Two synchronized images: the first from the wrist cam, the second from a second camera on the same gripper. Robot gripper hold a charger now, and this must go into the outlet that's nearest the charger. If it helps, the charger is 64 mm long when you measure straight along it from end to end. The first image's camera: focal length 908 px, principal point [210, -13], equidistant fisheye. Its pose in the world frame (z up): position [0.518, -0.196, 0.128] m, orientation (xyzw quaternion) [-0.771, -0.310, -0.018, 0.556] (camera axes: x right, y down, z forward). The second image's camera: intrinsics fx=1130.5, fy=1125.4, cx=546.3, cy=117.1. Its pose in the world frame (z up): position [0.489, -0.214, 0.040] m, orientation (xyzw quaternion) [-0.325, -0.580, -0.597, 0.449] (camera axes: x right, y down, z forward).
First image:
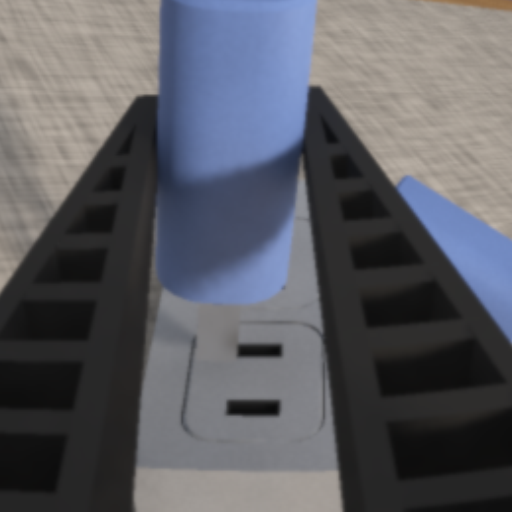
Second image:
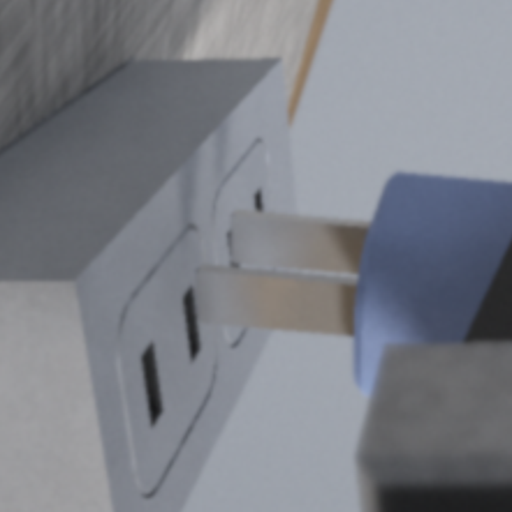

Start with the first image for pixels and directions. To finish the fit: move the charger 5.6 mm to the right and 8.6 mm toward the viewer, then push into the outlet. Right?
Not yet. Tilt the charger's rear end 6° to the left, pivoting on its tip. Turn it 4° clockwise, as seen from its rear end. Then make that move, and slide it straight in.
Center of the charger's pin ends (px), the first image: [216, 331]
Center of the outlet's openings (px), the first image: [255, 378]
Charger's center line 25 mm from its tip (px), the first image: [224, 211]
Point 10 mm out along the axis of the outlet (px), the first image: [252, 333]
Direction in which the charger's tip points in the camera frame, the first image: [-0.04, 0.92, 0.39]
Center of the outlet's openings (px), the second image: [173, 352]
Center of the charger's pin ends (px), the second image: [214, 263]
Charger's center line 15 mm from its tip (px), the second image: [350, 275]
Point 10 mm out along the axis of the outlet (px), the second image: [267, 351]
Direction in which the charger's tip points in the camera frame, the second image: [-1.00, -0.09, -0.01]
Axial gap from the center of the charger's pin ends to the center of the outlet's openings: 2.9 mm
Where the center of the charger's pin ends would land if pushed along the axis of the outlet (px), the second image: [189, 263]
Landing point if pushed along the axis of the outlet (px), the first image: [217, 344]
